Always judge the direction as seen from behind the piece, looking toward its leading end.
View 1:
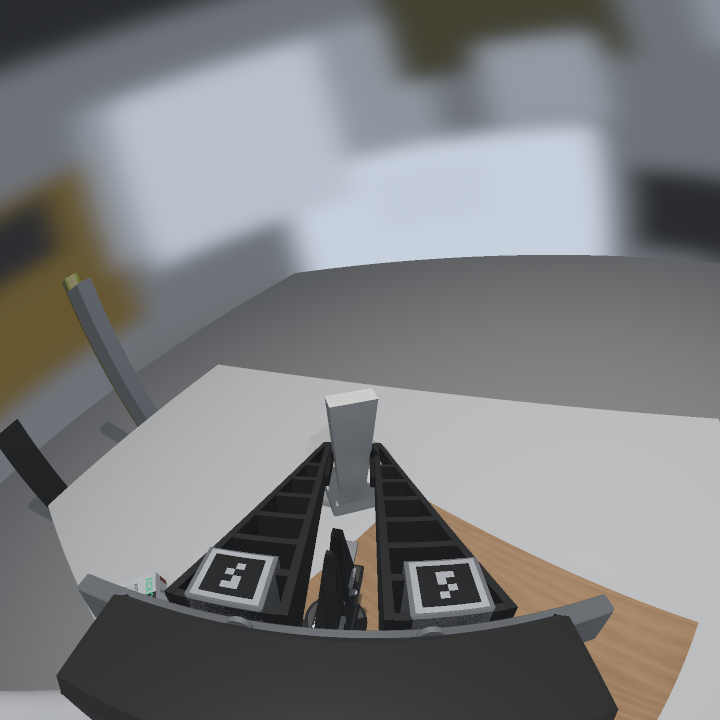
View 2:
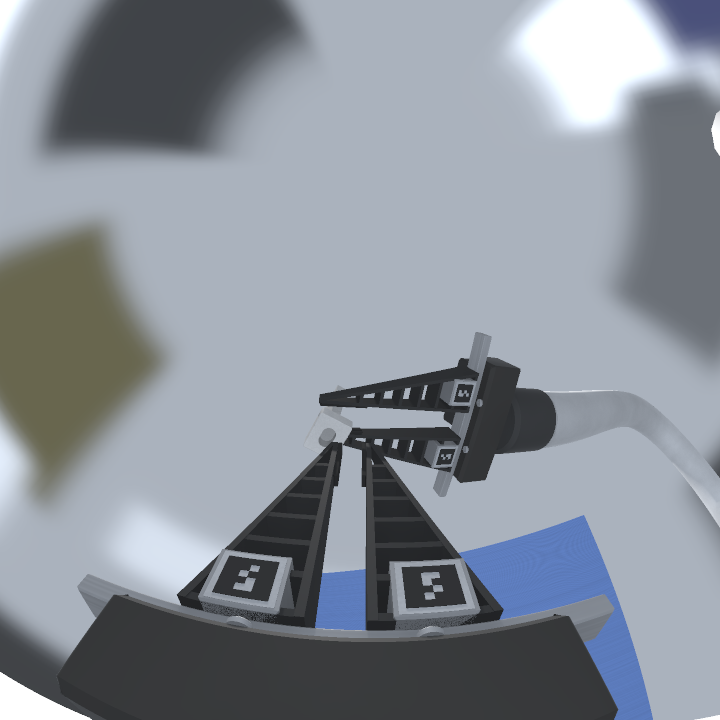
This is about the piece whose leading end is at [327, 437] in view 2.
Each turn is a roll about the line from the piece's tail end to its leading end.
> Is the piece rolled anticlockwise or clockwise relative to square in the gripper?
Anticlockwise
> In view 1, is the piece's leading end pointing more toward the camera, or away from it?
Away
